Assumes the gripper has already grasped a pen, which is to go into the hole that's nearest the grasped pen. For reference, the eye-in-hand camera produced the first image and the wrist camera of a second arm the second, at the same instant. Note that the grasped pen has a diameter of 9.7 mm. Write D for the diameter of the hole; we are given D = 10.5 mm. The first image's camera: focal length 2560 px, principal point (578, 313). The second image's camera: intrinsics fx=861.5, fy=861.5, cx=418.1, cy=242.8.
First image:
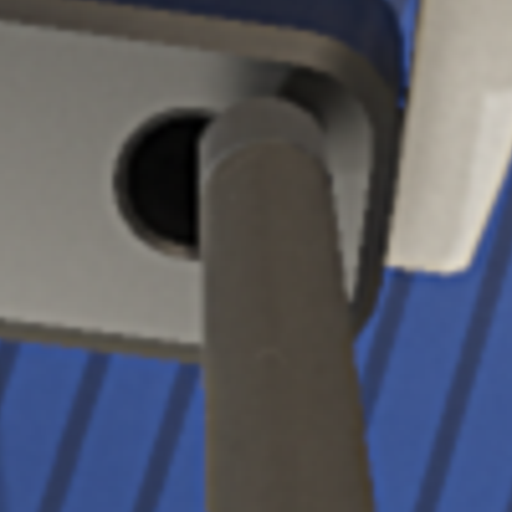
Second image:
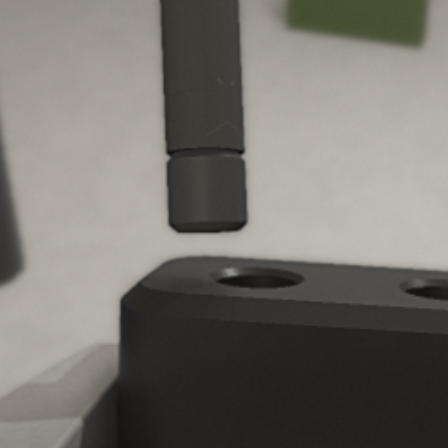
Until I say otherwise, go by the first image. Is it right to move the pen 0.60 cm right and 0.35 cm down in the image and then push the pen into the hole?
Not yet. That move goes the wrong way. Swing the pen's tail end 5° left and 13° up in the image, pivoting on its leading end. Shift the pen 0.60 cm left and 0.35 cm down in the image. Then guide it straight in.
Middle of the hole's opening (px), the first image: (191, 184)
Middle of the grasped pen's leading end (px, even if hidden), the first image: (263, 152)
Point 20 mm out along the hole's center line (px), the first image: (167, 236)
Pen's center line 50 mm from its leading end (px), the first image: (289, 492)
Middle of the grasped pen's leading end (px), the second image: (208, 232)
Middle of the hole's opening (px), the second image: (257, 277)
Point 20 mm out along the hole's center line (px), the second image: (263, 119)
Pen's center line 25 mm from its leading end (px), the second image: (200, 28)
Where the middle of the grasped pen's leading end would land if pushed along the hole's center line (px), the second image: (207, 282)
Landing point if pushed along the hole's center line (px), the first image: (268, 138)
